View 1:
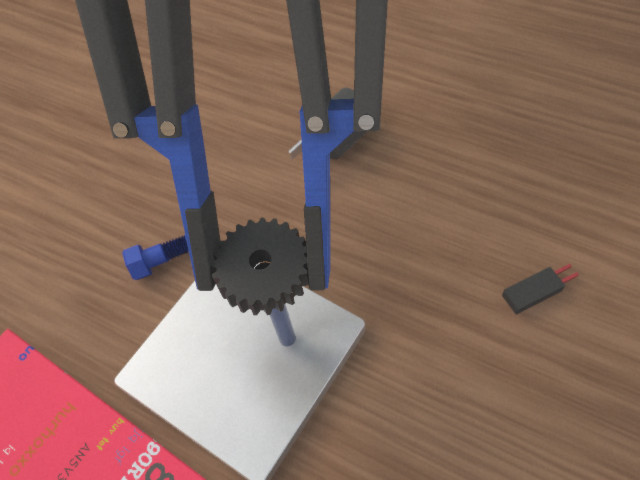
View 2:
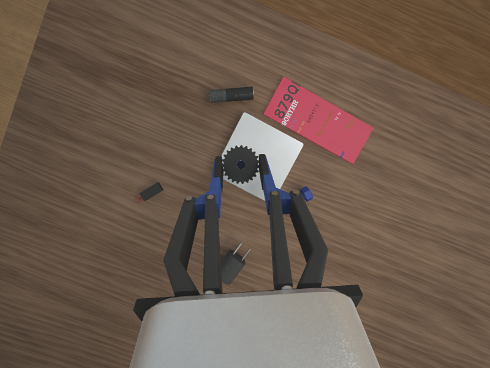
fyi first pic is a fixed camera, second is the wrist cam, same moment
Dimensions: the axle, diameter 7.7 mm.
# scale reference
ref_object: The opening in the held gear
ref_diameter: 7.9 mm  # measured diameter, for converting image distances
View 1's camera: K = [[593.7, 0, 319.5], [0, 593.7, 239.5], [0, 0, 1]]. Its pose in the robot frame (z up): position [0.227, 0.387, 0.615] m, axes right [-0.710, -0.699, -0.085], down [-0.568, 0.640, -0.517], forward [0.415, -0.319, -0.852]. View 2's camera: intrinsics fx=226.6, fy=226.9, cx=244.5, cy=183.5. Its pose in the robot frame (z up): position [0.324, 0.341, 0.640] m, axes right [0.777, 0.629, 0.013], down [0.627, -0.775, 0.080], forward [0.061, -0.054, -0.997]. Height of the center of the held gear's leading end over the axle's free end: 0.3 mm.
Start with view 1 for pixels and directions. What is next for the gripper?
It's lined up and straight, so push it straight on.
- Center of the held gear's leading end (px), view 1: [264, 271]
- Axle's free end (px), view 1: [264, 271]
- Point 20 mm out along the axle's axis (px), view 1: [253, 242]
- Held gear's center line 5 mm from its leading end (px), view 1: [261, 264]
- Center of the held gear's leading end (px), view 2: [240, 164]
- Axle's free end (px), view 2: [240, 164]
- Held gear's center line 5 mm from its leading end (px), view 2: [240, 164]
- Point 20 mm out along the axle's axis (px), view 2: [240, 164]
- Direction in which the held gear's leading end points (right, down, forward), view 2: [-0.01, -0.08, 1.00]
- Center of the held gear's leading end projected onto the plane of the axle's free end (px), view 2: [240, 164]
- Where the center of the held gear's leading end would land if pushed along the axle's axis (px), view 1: [264, 271]
